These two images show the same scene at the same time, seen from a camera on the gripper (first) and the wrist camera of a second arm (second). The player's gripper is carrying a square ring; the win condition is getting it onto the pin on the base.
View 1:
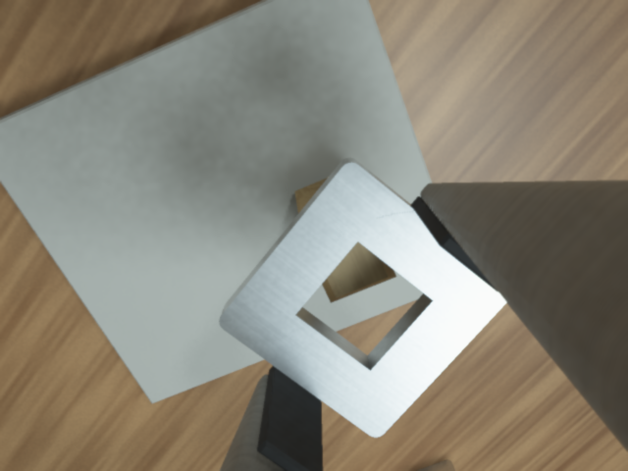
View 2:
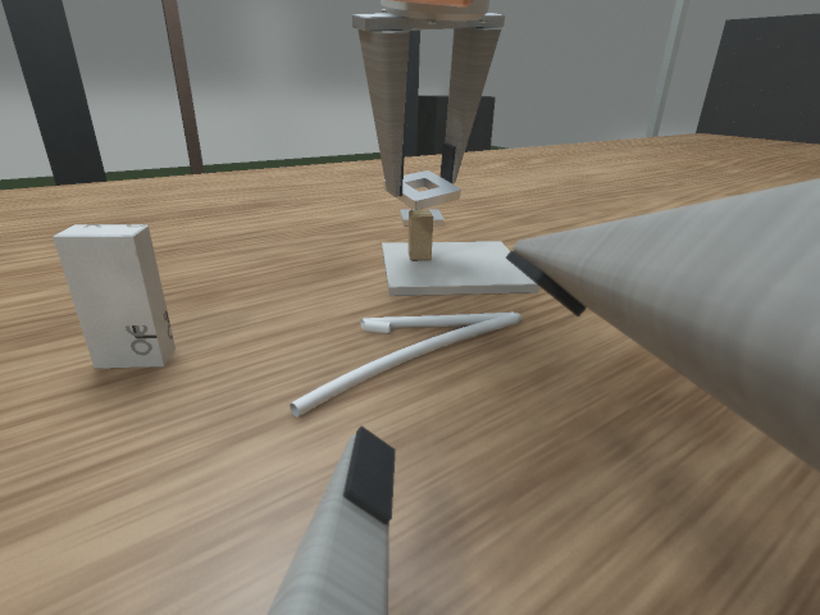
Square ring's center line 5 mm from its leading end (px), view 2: (422, 186)
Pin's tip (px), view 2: (421, 211)
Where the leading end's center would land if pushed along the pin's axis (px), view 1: (352, 265)
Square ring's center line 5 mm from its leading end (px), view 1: (363, 305)
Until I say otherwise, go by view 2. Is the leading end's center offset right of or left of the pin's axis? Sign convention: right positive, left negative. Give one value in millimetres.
-0.1
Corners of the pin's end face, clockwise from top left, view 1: (314, 252), (369, 230), (388, 277), (336, 298)
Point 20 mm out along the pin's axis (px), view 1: (368, 319)
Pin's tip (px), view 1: (352, 265)
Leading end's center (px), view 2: (421, 193)
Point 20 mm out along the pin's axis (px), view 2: (422, 180)
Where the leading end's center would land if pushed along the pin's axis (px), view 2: (420, 211)
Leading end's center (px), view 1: (361, 295)
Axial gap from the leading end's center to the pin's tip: 11.6 mm
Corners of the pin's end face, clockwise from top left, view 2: (411, 209), (428, 209), (430, 213), (413, 213)
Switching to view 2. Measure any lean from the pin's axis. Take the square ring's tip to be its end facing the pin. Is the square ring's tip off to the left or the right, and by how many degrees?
The left, 2°
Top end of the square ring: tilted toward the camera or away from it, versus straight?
Toward
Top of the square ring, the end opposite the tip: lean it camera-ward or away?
Away
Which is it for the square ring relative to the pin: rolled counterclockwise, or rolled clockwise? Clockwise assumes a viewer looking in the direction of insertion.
Counterclockwise
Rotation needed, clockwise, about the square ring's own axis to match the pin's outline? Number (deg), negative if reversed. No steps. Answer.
29
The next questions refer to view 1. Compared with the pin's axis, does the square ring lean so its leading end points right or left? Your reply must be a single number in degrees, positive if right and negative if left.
2
